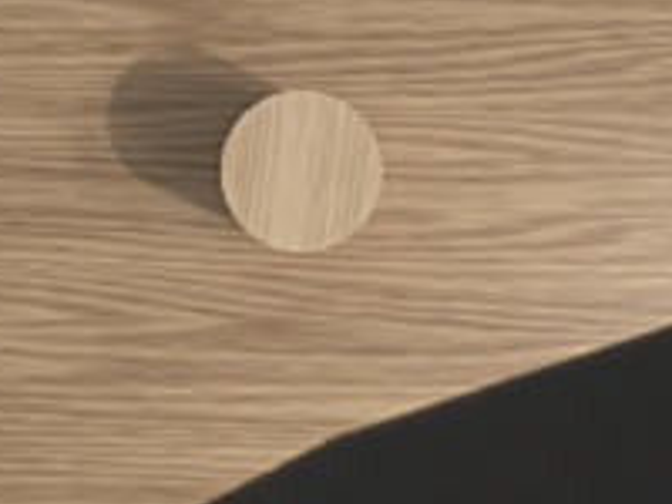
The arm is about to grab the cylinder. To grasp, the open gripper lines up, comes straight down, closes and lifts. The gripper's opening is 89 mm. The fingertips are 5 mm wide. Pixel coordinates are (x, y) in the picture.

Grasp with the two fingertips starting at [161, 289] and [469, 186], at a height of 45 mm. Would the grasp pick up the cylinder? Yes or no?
No
